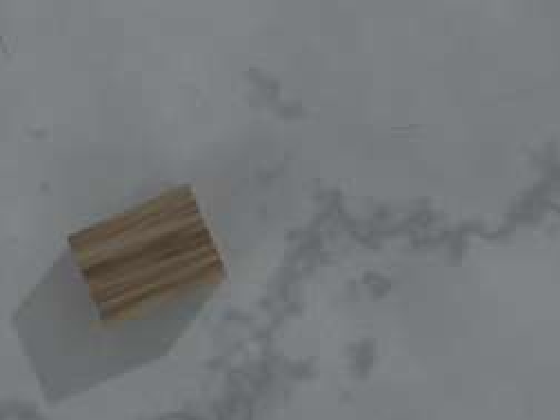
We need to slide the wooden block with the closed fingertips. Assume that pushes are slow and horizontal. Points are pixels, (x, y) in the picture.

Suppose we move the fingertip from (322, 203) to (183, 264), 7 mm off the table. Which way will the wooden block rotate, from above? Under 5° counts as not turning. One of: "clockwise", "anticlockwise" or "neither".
clockwise
